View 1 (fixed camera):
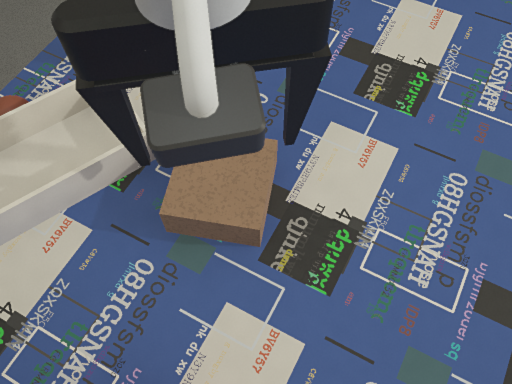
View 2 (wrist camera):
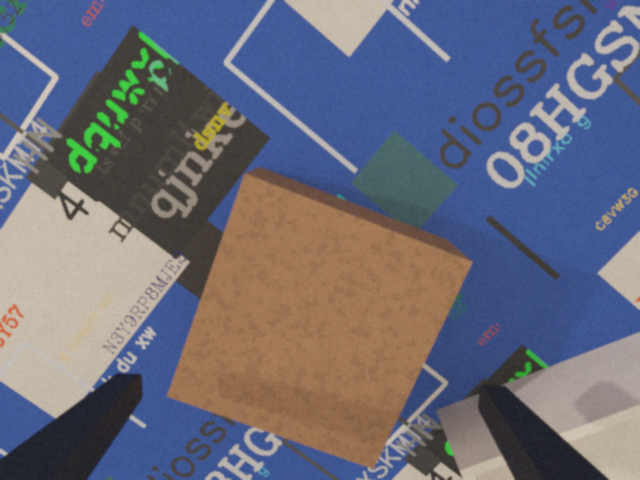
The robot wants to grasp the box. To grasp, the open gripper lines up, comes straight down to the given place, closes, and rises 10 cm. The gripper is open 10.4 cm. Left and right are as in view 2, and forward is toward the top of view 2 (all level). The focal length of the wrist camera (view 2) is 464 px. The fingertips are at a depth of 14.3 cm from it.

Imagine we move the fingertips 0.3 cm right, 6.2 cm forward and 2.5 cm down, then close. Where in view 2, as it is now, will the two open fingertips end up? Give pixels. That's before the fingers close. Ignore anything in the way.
[164, 177] and [478, 185]

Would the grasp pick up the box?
No

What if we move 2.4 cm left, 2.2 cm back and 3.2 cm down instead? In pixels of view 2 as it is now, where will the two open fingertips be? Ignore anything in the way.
[117, 391] and [386, 400]

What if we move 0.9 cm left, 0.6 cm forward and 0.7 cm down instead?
[122, 355] and [446, 366]

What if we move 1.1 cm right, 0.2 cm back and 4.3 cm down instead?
[210, 334] and [471, 342]

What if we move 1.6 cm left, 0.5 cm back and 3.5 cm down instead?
[138, 347] and [407, 356]
